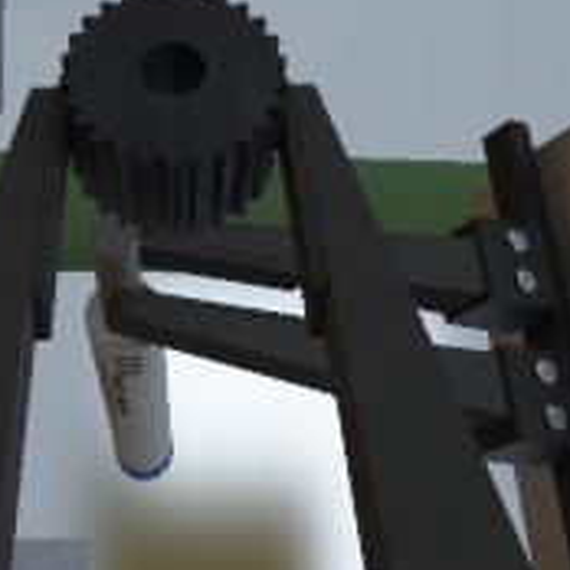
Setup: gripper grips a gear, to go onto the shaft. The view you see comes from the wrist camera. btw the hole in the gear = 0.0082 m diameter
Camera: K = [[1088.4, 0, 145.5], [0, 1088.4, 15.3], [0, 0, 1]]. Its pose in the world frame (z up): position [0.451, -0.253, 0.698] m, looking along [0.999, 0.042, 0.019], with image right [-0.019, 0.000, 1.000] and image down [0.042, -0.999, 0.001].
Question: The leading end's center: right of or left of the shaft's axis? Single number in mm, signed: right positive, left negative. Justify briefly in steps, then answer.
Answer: Leading end at (173,145), shaft at (111,233)
Gap along the axis ≈ 26.3 mm
Pushed straight on, it lands at (175,226)
Its miss has a component of 64.6 px right
Scale that way ≈ 6.44 px/mm
Offset = 64.6 / 6.44 = 10.0 mm
So: 10.0

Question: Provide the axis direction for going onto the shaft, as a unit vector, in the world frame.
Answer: [0.84, -0.55, 0.05]

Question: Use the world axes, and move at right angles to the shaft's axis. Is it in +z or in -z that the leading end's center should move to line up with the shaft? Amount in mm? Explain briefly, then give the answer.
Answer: Move right ≈ -10.0 mm, along [0.00, 0.09, 1.00]
Move away from the camera ≈ 0.0 mm, along [0.55, 0.83, -0.08]
z: -10.0 × 1.0 + 0.0 × -0.08 = -10.0 mm
So: -z, 10.0 mm

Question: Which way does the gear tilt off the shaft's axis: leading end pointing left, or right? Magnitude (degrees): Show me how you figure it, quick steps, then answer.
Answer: Leading end at (173,145)
10 mm back along its center line: (173,103)
If it were straight, that would be at (171,107)
The difference has a component of 2.0 px right
At about 7.78 px/mm, that's 2.0 / 7.78 = 0.3 mm
Its rear end leans asin(0.3 / 10) = 2° that way, so its leading end points left
So: left, 2°

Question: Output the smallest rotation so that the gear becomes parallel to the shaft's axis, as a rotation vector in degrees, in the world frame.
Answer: [-1, -1, 3]

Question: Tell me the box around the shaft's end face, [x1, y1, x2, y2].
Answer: [87, 211, 135, 256]

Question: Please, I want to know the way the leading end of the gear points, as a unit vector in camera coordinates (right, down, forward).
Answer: [0.02, 0.63, 0.78]
